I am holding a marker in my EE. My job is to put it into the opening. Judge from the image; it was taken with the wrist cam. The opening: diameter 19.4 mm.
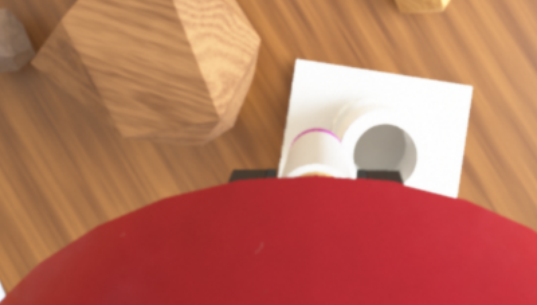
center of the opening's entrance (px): (385, 156)
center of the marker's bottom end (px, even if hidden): (316, 155)
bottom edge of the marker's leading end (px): (316, 180)
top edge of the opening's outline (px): (385, 123)
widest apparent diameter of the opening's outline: 67 px
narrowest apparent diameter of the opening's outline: 65 px
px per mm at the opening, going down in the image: 3.4
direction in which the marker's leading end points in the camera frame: [-0.02, 0.05, 1.00]
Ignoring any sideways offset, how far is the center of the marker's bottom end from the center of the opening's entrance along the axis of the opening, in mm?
Unclear when looking along the axis: probably 0 to 16 mm. A look from the side would settle it.
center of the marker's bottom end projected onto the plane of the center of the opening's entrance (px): (316, 152)
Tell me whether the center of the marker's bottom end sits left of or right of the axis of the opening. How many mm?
left, 20.2 mm
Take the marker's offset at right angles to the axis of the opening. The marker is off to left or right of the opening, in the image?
Left
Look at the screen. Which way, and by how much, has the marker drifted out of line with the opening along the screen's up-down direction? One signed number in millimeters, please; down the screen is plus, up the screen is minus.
-1.2 mm
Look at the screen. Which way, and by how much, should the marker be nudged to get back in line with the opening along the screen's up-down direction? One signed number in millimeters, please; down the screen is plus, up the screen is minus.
+1.2 mm
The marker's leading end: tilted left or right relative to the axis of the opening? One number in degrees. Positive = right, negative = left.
0
